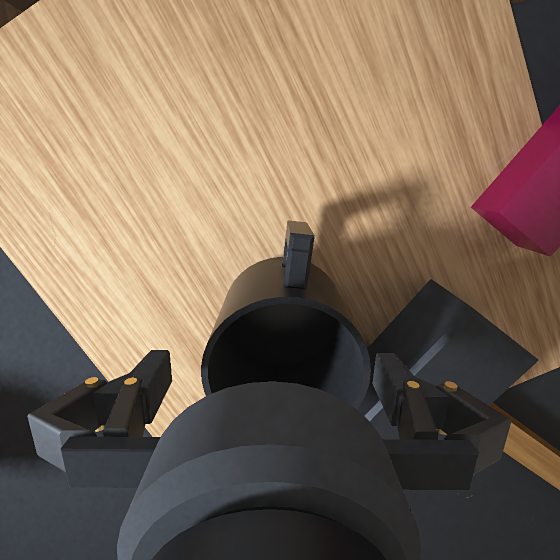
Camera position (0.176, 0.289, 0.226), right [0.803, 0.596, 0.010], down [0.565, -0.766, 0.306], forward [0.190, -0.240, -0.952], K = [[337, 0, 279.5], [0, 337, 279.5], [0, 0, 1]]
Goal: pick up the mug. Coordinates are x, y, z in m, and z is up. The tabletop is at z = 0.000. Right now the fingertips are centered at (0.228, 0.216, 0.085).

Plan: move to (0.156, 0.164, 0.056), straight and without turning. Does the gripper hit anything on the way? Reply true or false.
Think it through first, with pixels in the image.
Path of the gripper's tip: (273, 367) to (114, 336)
Height above the table: 0.085 m to 0.056 m
After 0.081 m, a finger hits the mug at (215, 344).
Answer: true

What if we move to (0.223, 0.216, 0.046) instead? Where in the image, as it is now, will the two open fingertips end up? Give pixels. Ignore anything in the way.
(183, 325) and (349, 327)

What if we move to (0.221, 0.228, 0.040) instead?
(193, 304) and (357, 306)

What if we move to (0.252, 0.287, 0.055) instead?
(298, 261) and (481, 264)

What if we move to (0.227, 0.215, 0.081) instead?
(171, 361) and (368, 364)

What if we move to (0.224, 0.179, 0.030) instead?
(162, 356) and (309, 357)

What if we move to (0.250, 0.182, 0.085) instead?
(173, 434) and (362, 435)

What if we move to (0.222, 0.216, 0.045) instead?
(182, 323) and (347, 326)
